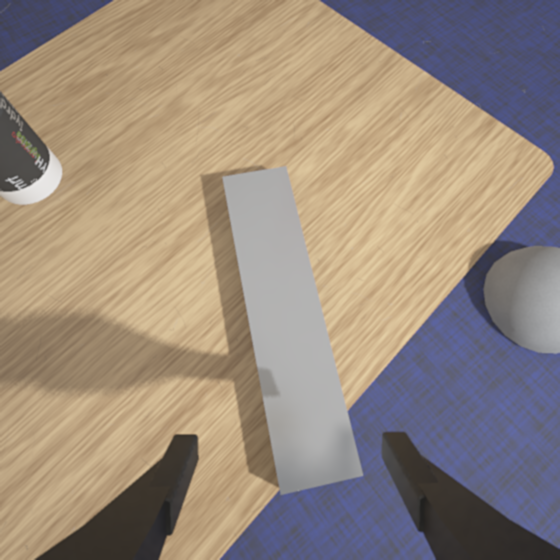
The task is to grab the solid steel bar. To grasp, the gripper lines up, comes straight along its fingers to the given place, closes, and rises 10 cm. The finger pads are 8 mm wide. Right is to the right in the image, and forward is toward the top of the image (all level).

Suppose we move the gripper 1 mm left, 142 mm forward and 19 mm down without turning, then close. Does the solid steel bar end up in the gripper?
No.

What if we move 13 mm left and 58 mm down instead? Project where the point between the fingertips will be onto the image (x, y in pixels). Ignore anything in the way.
(260, 439)

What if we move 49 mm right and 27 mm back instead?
(429, 530)

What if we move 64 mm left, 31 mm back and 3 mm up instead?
(100, 546)

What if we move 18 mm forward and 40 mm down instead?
(287, 401)
